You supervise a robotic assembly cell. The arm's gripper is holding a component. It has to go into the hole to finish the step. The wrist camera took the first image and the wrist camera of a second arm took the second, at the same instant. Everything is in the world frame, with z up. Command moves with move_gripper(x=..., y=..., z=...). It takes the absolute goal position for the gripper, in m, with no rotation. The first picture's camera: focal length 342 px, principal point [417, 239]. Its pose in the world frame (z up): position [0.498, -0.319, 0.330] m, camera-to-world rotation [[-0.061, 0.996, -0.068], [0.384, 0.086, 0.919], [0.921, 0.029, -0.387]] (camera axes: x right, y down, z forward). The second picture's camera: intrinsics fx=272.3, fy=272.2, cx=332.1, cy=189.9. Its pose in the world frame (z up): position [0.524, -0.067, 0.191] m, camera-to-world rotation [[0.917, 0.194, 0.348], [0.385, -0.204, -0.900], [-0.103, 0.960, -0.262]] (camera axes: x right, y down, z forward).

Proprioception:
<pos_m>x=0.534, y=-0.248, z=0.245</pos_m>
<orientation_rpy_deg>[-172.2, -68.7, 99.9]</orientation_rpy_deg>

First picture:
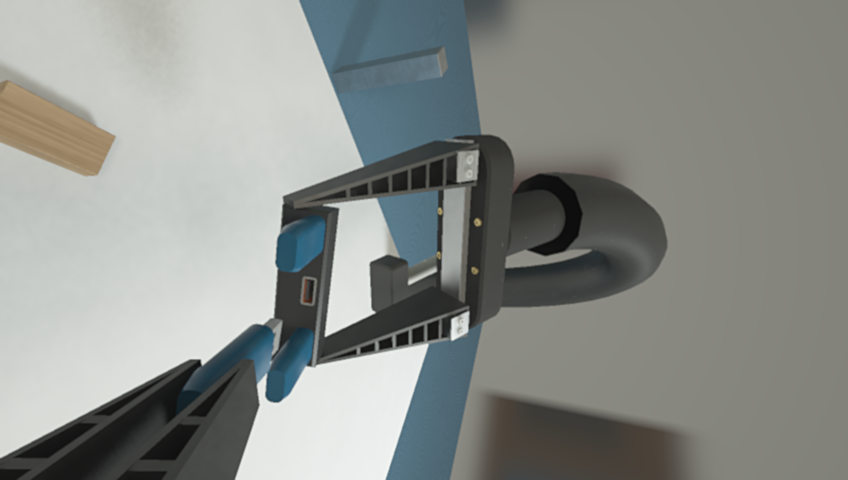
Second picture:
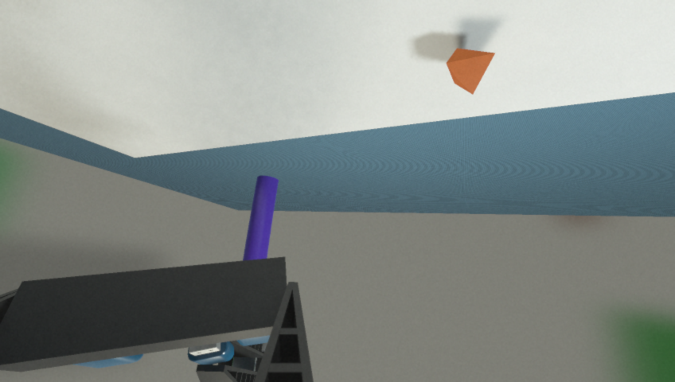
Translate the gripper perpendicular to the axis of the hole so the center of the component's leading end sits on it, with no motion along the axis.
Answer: move_gripper(x=0.532, y=-0.248, z=0.245)
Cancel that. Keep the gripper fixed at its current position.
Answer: move_gripper(x=0.534, y=-0.248, z=0.245)
